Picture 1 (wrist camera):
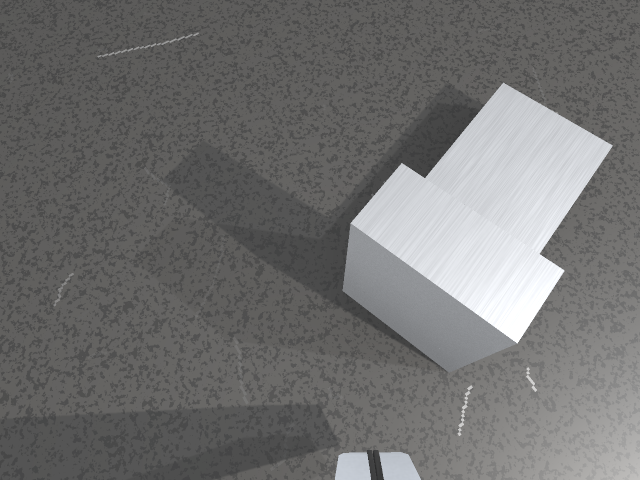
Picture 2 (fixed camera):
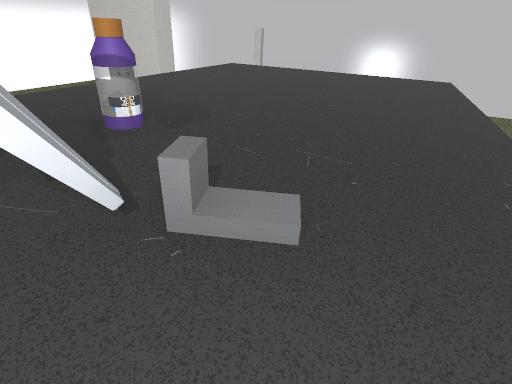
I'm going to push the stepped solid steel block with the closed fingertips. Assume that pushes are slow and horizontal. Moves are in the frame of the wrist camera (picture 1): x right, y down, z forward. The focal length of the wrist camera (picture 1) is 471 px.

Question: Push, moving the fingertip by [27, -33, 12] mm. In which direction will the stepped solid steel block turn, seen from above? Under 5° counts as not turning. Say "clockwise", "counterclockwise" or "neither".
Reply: counterclockwise
